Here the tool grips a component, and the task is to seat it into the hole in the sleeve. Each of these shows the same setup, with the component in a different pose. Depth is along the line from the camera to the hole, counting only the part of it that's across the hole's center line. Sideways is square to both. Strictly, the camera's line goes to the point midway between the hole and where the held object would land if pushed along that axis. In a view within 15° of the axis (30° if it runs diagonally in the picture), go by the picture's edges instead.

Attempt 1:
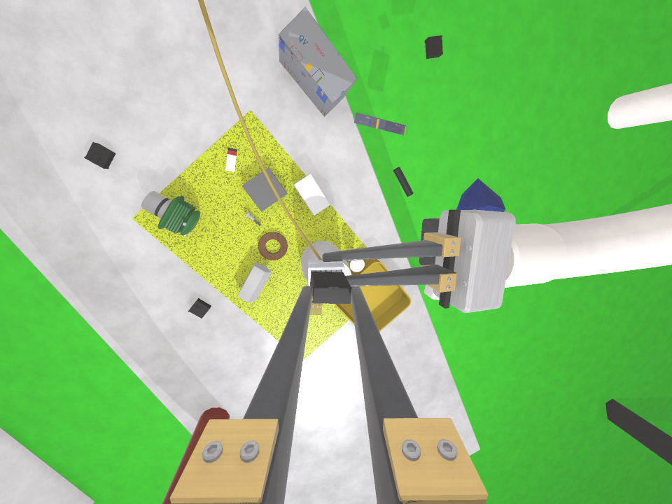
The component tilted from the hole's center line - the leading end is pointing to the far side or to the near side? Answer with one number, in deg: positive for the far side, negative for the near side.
-8.3

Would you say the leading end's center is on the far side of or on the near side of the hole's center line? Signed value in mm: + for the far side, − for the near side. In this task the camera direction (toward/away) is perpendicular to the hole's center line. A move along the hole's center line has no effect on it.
-2.5

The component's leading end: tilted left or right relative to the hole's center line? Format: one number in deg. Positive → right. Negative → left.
-4.4

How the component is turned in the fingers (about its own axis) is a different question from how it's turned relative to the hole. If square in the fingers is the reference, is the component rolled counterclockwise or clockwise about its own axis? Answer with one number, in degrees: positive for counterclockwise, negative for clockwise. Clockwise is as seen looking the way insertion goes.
-6.5

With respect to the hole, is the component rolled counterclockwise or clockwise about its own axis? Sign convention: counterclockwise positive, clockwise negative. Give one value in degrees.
-5.7
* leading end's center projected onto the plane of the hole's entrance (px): (325, 274)
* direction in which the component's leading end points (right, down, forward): [-0.19, -0.35, 0.92]

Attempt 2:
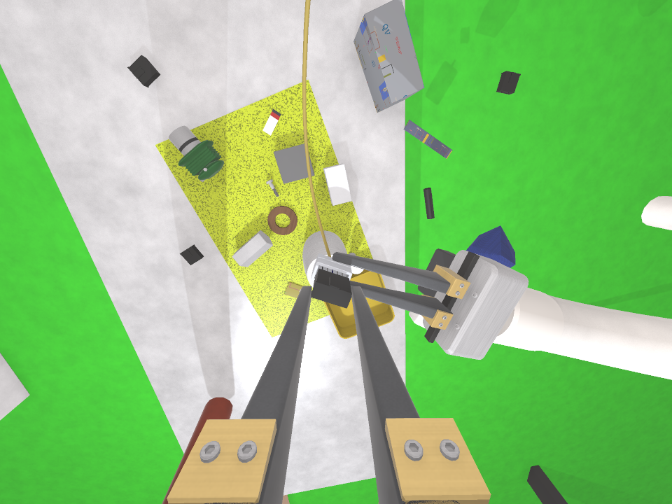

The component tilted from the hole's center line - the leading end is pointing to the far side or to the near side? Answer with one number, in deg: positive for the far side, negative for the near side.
-0.1

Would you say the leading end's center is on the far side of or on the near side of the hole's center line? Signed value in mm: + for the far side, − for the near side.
-0.2

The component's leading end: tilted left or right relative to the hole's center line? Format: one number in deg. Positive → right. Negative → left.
0.0

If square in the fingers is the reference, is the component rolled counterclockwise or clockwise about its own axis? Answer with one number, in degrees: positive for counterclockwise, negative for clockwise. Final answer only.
-19.0

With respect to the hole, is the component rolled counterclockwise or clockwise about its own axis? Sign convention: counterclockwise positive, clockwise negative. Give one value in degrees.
0.0
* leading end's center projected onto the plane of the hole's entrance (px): (331, 276)
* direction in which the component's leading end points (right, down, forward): [-0.01, -0.29, 0.96]

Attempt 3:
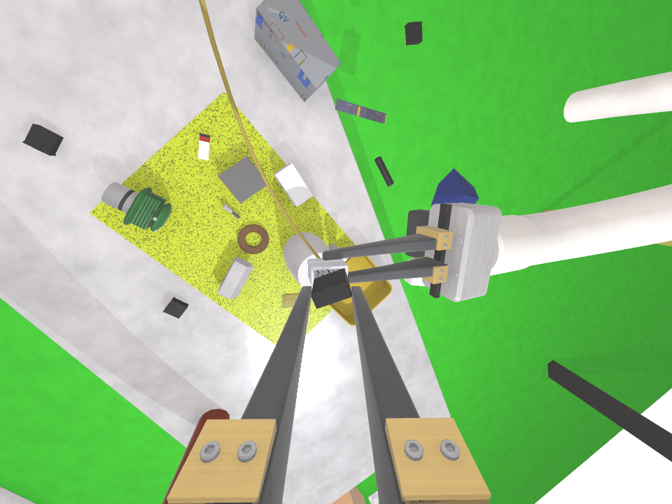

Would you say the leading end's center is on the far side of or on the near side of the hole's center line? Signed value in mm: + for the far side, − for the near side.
0.0

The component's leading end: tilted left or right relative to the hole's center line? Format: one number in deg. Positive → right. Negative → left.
10.6

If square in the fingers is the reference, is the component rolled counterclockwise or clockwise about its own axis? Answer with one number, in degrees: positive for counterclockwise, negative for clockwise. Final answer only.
20.8

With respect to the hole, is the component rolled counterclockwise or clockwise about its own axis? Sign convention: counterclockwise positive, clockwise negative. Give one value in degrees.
20.8
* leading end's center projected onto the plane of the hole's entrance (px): (330, 276)
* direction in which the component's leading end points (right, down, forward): [-0.01, -0.29, 0.96]

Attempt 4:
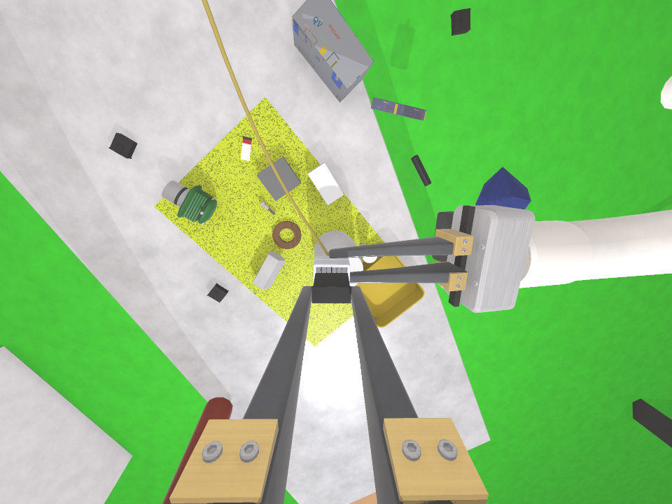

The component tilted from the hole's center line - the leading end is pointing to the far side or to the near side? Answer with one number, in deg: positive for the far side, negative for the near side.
0.0

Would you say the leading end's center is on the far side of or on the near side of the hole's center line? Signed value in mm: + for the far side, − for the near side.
0.0

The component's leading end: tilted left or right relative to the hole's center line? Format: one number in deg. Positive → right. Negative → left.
0.0

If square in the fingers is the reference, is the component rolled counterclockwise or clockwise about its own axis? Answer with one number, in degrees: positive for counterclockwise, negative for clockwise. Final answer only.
0.0

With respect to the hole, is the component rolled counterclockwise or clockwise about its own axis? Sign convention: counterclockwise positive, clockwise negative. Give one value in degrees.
0.0
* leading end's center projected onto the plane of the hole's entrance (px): (331, 274)
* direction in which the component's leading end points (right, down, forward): [-0.01, -0.29, 0.96]

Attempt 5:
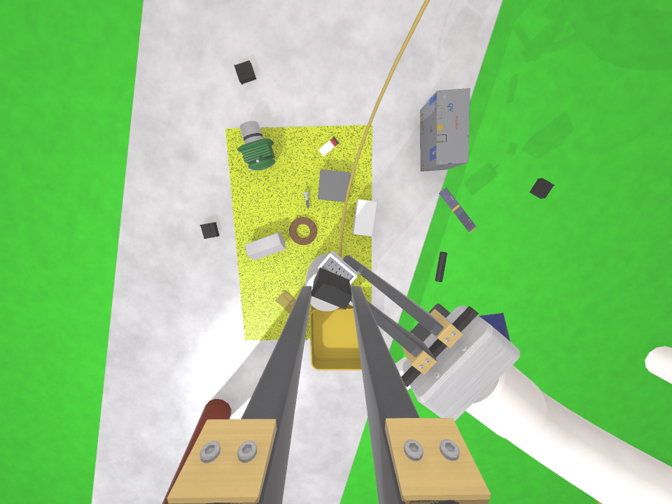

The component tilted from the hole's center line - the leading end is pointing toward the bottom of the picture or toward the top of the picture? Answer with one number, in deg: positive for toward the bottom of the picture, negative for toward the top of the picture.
-11.5

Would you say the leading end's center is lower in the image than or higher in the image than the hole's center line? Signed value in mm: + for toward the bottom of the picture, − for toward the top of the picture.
3.4

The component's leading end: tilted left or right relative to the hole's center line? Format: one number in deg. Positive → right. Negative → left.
-5.0

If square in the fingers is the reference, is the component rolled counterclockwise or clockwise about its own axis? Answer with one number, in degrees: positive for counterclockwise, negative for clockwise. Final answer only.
-24.1

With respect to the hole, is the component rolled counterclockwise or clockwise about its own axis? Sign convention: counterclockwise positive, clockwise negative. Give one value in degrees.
15.1
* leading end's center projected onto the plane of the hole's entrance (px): (333, 276)
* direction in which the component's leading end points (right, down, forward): [-0.01, -0.29, 0.96]

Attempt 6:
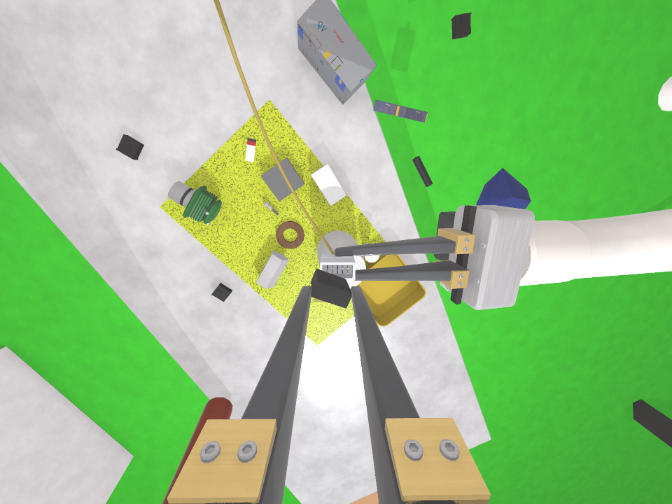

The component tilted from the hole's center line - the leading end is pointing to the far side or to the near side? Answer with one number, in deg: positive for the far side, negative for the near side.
0.6

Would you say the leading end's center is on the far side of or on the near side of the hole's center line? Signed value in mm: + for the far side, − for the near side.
-0.1

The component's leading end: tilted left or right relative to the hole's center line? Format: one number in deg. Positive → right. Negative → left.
-6.0

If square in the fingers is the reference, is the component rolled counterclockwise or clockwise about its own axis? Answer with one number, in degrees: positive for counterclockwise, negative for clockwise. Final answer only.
-22.7

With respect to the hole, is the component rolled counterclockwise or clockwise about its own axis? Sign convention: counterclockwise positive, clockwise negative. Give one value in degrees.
-22.8
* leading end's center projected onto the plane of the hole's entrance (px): (328, 271)
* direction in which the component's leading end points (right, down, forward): [-0.12, -0.27, 0.95]

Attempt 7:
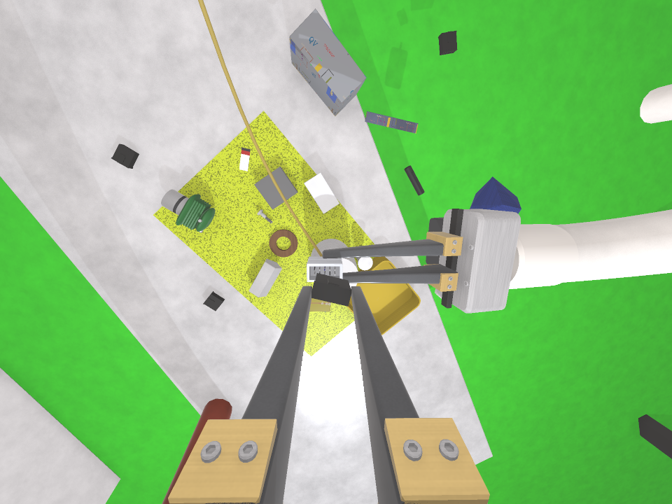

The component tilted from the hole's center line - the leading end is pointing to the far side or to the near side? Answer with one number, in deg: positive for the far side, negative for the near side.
5.7

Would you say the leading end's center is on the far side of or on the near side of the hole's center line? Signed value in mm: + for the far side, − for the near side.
2.7

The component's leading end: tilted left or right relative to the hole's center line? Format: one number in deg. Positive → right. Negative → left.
-0.4

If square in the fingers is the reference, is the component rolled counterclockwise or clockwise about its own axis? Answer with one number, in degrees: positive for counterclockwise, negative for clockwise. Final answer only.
-13.7

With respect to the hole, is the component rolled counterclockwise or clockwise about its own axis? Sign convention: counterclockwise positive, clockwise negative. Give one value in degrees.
-13.8
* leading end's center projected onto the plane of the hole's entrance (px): (330, 276)
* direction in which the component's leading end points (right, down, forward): [-0.03, -0.14, 0.99]

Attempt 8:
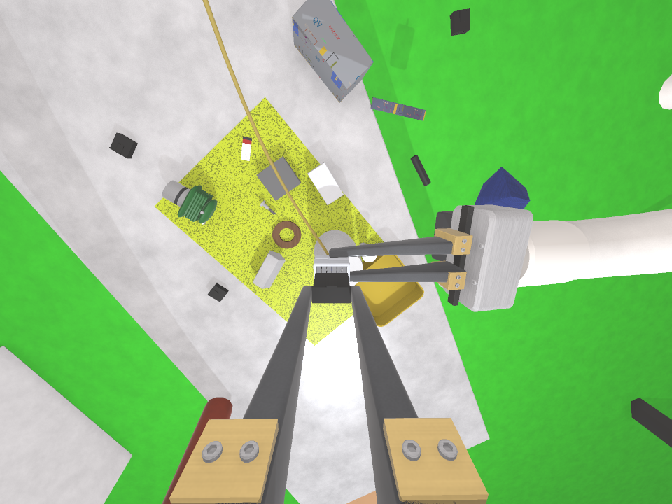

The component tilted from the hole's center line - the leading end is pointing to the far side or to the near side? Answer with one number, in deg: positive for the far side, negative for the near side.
0.1

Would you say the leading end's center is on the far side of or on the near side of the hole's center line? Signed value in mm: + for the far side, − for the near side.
0.0

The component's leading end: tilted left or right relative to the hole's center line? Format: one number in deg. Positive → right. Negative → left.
0.1

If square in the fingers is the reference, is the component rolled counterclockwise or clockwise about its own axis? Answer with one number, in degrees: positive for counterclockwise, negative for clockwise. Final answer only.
0.0

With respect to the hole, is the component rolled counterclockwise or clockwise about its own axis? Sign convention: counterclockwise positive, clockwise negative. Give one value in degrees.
0.0
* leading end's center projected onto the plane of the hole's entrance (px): (331, 273)
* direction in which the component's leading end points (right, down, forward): [-0.01, -0.29, 0.96]
